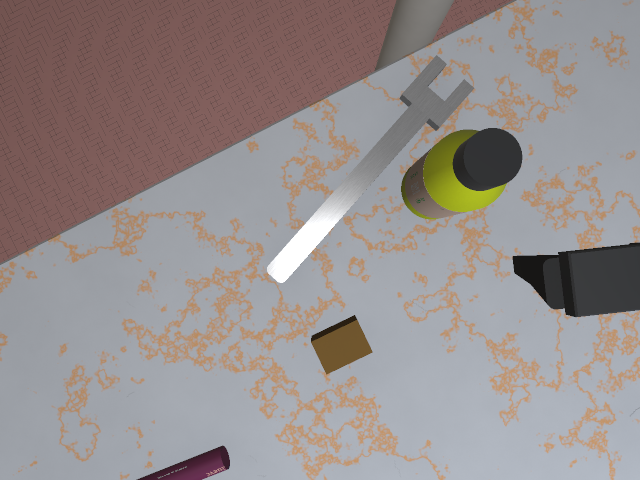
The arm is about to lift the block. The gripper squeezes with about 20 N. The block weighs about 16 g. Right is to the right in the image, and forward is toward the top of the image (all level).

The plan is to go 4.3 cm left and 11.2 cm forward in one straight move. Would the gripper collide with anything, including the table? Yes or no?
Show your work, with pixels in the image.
Path of the gripper's tip: (573, 258) to (482, 27)
Height above the table: 10.7 cm to 10.7 cm
After 3.6 cm, a finger hits the bottle at (492, 185).
Answer: Yes
